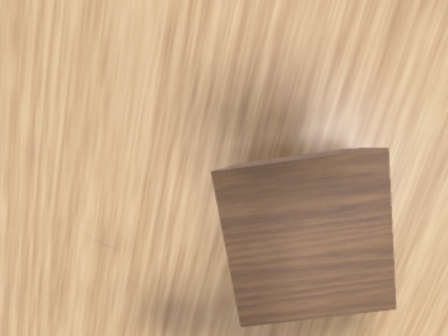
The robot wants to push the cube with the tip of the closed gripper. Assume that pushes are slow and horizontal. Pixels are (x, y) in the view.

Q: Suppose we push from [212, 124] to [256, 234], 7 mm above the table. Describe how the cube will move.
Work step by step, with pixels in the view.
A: In the view, it goes mostly down.
The center of mass is at [304, 224]. Projected to the push's height, it's at [302, 213].
The push's line passes left of the center of mass.
Pushing down, left of the center of mass, turns it counterclockwise.
Answer: It slides, and turns counterclockwise by about 40° (seen from above).
